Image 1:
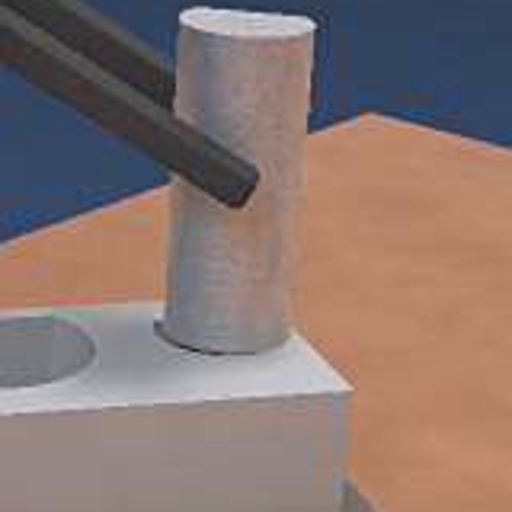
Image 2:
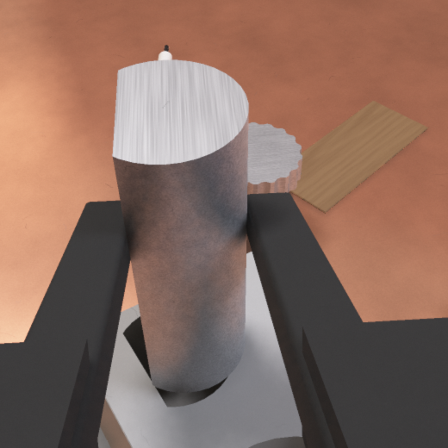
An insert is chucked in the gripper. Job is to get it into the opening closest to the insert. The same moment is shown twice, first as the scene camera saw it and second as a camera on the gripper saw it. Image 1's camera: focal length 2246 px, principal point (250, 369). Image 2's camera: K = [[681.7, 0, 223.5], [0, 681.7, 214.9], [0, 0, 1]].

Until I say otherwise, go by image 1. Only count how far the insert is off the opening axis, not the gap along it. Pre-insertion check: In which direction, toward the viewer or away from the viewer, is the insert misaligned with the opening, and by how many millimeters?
Toward the viewer, 4.3 mm
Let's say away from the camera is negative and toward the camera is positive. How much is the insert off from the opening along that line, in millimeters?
+4.3 mm
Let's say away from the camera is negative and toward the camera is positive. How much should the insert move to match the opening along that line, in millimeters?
-4.3 mm
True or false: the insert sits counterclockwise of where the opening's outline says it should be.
False.
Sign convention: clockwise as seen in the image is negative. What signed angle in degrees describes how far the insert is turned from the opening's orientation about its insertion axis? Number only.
-27
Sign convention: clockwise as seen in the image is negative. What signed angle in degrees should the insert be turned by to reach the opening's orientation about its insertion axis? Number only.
27
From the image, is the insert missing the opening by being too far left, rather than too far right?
No
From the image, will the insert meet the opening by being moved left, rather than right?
Yes
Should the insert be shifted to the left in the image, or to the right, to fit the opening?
It should be shifted to the left.
